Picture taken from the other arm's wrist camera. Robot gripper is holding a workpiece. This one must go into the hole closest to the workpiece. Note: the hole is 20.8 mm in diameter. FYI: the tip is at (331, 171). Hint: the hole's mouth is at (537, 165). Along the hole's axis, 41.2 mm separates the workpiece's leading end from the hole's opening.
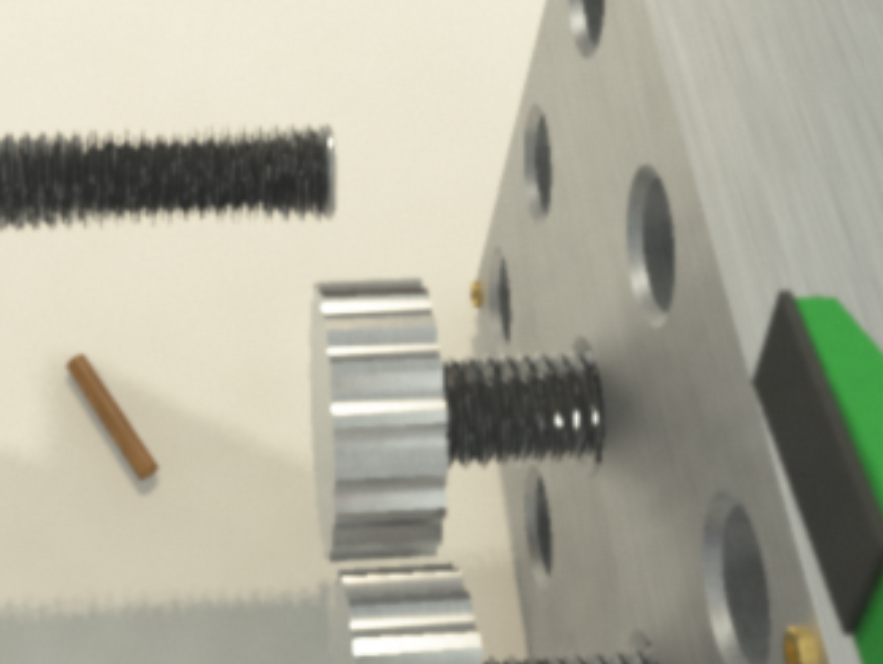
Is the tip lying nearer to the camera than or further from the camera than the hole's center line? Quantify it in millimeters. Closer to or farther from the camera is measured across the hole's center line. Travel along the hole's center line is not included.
Hard to tell from this view: somewhere between 7 mm nearer and 3 mm further. A closer look or another angle would help.
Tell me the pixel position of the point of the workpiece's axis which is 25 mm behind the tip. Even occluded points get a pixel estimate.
(204, 175)
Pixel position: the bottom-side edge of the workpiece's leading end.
(333, 217)
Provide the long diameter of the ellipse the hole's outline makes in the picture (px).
104
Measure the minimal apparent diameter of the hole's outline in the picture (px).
23
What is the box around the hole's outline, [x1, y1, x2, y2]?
[525, 113, 549, 217]
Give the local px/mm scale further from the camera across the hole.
1.1
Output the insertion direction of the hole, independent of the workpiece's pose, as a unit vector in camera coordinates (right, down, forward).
[0.99, -0.02, 0.10]
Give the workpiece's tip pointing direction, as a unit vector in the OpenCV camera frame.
[0.99, -0.02, 0.10]
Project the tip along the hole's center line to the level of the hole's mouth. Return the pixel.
(537, 165)
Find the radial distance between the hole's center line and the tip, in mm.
0
